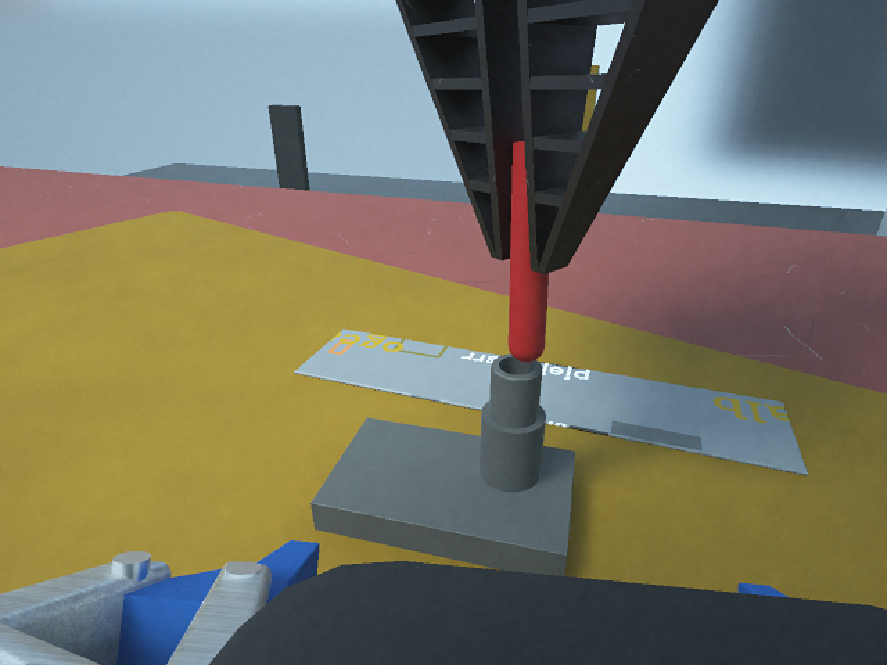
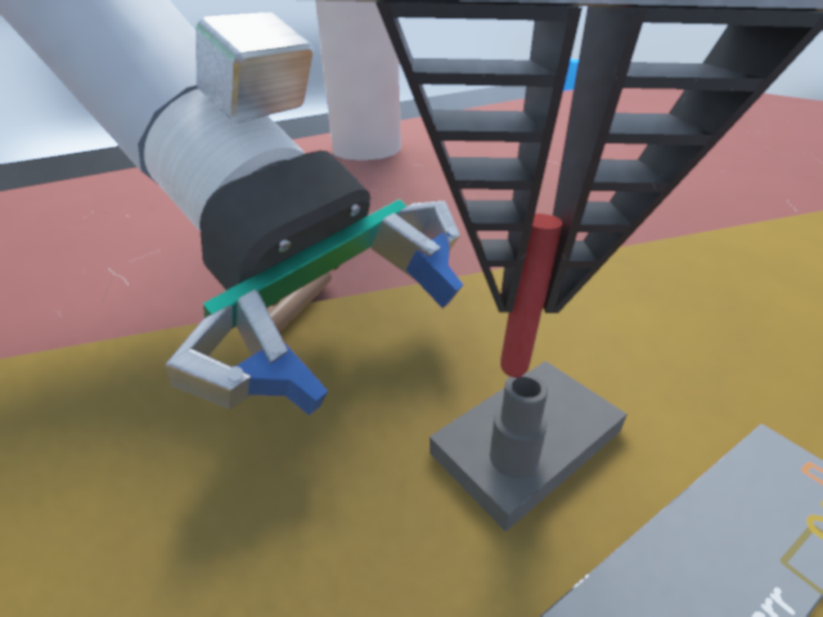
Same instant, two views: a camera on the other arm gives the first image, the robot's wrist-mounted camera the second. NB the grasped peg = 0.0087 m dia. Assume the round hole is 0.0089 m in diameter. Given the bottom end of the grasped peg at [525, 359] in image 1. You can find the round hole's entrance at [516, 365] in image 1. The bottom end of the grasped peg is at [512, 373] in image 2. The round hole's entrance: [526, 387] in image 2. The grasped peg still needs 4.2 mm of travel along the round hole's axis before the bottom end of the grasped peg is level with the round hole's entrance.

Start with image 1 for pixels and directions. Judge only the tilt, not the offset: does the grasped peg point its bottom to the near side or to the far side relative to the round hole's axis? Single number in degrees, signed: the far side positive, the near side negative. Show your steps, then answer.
Bottom at [525, 359]
20 mm back along its center line: [529, 281]
If it were straight, that would be at [531, 282]
The difference has a component of 0.8 px to the far side
At about 1.64 px/mm, that's 0.8 / 1.64 = 0.5 mm
Its back end leans asin(0.5 / 20) = 1° that way, so its bottom points to the near side
Answer: -1
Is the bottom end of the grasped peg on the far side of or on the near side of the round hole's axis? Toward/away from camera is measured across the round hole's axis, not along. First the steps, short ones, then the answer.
Image 1: bottom at [525, 359], round hole at [516, 365]
Image 2: bottom at [512, 373], round hole at [526, 387]
Let g be the gap along the axis, d the offset away from image 1's camera, and s the offset to the right in image 1
s ≈ 2.1 mm
In image 1 it looks 1.5 mm out along the axis: 0.86 g + 0.5 d = 1.5
In image 2 it looks -4.6 mm across the axis (right is positive): 0.88 d - 0.48 s = -4.6
Solving: g = 4.1 mm, d = -4.1 mm
Answer: Near side
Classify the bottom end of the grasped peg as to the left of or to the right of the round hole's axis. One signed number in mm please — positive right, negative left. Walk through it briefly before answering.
Bottom at [525, 359], round hole at [516, 365]
Gap along the axis ≈ 4.2 mm
Pushed straight in, it lands at [524, 374]
Its miss has a component of 8.6 px right
Scale that way ≈ 4.1 px/mm
Offset = 8.6 / 4.1 = 2.1 mm
Answer: 2.1
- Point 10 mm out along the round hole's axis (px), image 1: [519, 329]
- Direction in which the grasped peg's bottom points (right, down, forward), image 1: [0.03, 0.90, 0.43]
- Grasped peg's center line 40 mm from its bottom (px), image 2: [536, 255]
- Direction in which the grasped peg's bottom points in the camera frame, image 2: [-0.02, 0.82, 0.58]
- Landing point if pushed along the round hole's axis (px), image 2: [511, 383]
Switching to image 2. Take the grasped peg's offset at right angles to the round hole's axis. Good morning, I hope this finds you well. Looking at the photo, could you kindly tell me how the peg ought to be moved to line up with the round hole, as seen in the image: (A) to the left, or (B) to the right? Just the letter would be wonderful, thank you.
B
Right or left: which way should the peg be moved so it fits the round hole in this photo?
right
